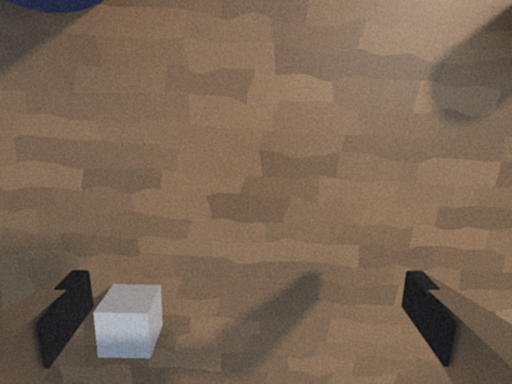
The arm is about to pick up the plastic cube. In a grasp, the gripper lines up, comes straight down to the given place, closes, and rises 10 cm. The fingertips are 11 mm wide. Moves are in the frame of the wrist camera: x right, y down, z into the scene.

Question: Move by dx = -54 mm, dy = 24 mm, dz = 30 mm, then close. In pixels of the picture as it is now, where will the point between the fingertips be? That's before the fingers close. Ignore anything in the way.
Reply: (119, 327)

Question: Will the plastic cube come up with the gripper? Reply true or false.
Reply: true

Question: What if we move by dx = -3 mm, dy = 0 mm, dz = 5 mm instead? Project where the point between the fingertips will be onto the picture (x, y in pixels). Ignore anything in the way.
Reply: (241, 284)

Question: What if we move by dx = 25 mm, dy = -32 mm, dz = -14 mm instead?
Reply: (335, 191)

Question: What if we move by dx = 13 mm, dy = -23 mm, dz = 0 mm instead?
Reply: (288, 218)

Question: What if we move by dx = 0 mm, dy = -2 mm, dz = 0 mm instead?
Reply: (248, 283)

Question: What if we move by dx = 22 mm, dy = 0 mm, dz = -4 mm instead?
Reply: (317, 293)

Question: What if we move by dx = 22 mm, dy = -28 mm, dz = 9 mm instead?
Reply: (312, 201)

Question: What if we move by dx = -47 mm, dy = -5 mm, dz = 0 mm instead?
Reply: (106, 273)

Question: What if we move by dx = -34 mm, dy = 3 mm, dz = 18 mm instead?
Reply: (159, 283)
